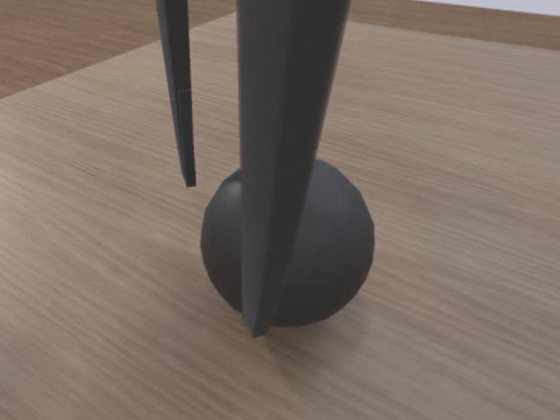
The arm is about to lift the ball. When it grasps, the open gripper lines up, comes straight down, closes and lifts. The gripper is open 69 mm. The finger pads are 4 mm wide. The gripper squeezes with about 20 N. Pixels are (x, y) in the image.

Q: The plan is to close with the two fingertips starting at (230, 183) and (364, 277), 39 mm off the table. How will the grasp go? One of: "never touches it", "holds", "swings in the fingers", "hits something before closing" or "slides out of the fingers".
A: holds
